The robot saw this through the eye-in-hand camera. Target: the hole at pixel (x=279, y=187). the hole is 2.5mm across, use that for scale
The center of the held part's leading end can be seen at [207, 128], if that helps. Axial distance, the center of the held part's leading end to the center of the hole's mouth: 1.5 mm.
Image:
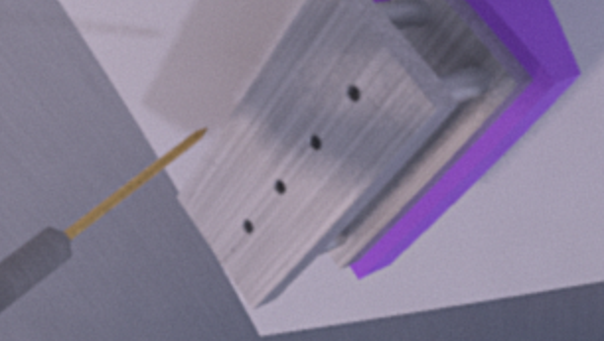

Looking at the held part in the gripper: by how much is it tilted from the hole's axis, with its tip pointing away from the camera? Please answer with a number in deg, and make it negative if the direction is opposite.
2

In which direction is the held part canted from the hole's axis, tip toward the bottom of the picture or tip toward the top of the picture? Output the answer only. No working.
Up

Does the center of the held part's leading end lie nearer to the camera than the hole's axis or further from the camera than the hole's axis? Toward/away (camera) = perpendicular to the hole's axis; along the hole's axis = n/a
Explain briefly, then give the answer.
Tip at [207, 128], hole at [279, 187]
Gap along the axis ≈ 1.5 mm
Pushed straight in, it lands at [213, 126]
Its miss has a component of 44.7 px further from the camera
Scale that way ≈ 3.89 px/mm
Offset = 44.7 / 3.89 = 11.5 mm
Answer: Further

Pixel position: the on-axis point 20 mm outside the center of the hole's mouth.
[194, 216]

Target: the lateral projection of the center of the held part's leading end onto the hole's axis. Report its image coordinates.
[273, 189]
